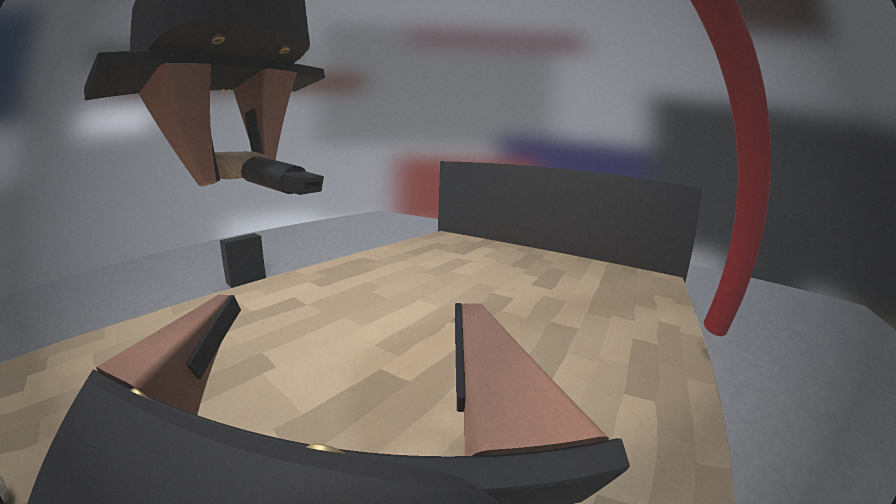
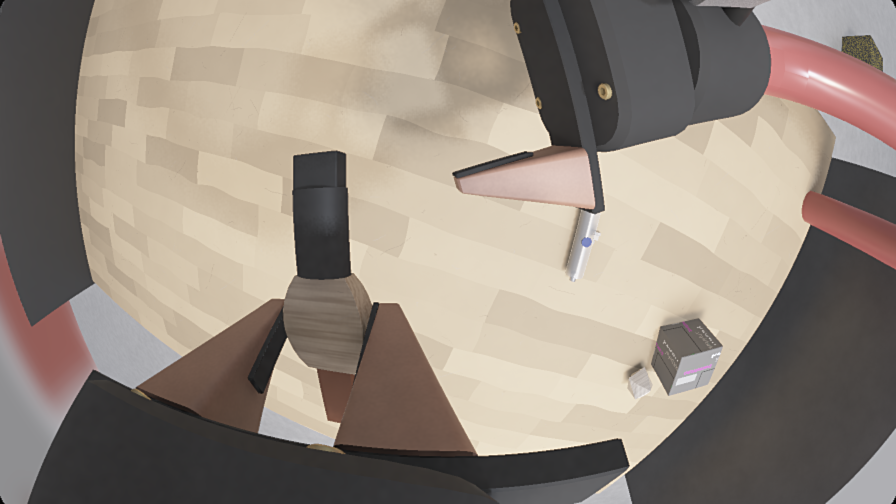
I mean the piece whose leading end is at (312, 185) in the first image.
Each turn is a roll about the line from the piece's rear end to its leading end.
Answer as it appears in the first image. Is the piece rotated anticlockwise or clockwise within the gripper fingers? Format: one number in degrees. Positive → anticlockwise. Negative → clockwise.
-6
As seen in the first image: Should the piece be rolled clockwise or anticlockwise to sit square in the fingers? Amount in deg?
Anticlockwise, 6 degrees
